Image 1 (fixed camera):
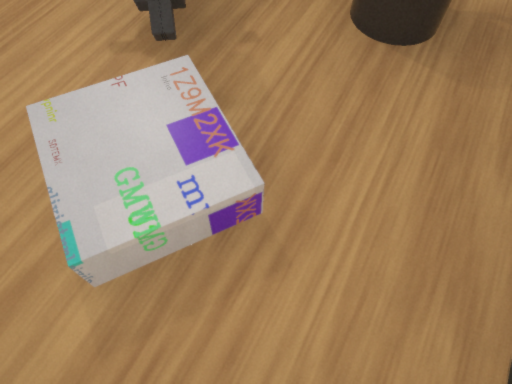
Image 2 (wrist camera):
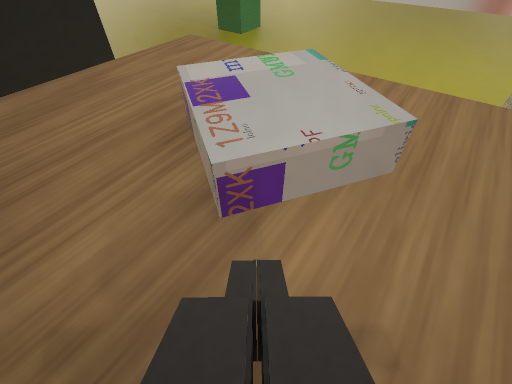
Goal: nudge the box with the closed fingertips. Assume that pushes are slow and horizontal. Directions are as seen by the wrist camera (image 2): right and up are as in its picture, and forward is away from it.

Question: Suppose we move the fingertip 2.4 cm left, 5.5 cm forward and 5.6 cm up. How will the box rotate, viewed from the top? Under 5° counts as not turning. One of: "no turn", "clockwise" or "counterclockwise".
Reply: clockwise
